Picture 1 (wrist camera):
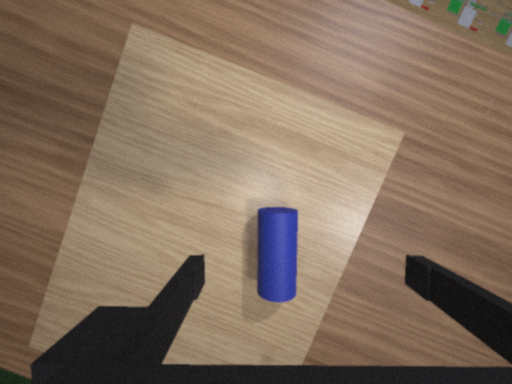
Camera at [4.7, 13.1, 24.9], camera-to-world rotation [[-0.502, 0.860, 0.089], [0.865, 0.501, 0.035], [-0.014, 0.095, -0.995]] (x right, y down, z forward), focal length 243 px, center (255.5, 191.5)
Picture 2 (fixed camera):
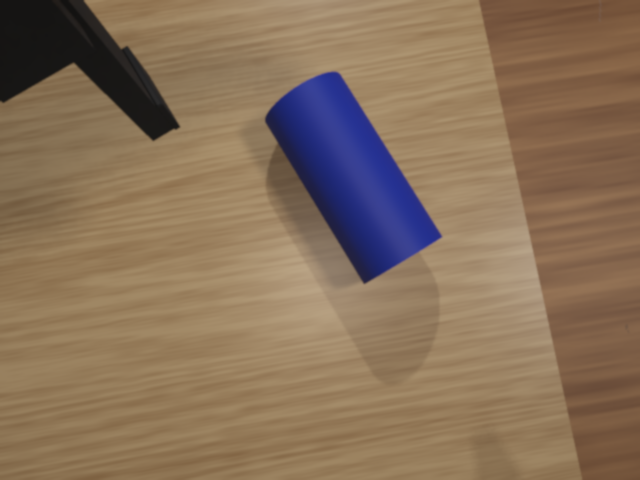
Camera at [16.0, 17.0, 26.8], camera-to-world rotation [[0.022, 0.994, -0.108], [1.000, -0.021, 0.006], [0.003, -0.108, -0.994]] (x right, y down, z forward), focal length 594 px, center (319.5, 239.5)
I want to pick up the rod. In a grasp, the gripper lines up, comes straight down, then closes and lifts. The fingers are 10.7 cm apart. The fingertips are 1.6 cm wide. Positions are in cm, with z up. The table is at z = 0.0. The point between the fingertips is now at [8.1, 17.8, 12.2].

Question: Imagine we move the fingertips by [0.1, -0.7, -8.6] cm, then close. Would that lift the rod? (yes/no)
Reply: no
